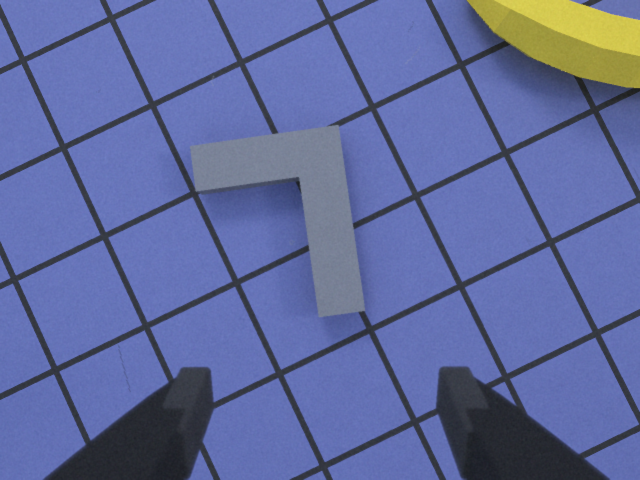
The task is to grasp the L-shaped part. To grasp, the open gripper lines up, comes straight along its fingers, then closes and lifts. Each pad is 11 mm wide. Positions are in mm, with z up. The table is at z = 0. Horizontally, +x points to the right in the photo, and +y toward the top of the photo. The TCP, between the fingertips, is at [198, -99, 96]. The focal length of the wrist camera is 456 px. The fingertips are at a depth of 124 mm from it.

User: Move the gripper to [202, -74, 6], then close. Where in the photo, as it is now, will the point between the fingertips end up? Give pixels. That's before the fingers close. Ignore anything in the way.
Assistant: [334, 279]

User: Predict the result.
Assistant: It's held firmly, and lifts cleanly.
